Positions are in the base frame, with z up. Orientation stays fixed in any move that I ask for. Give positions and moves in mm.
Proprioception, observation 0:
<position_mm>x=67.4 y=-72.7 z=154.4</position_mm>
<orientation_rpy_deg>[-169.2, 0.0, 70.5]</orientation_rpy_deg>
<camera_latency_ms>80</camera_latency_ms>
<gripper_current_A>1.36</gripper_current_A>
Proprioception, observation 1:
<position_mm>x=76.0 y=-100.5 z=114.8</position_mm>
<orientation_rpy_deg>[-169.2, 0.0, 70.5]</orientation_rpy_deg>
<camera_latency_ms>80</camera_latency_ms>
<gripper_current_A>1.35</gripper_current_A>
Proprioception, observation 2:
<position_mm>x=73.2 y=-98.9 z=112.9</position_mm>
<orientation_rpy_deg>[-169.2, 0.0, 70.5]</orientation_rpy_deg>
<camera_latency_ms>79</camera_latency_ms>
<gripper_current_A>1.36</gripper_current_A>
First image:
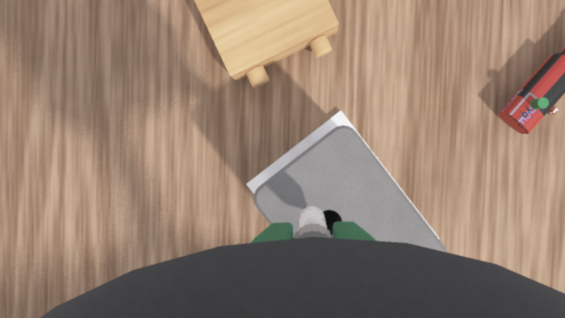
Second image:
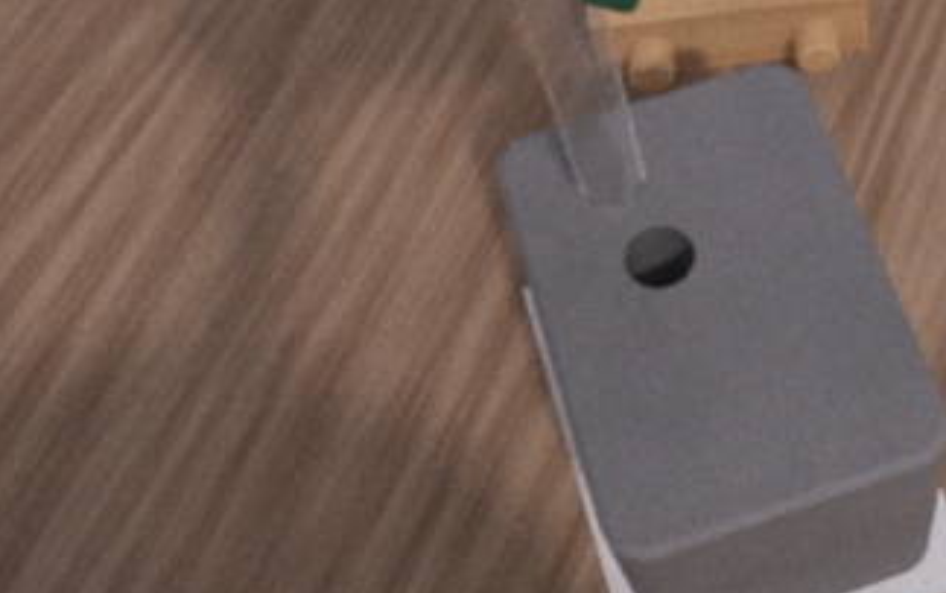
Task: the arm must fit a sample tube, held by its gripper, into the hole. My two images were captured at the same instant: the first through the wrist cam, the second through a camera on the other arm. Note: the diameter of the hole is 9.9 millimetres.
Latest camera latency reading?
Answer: 79 ms

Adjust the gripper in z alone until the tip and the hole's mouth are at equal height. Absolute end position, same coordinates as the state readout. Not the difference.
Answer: x=73.2 y=-98.9 z=108.4
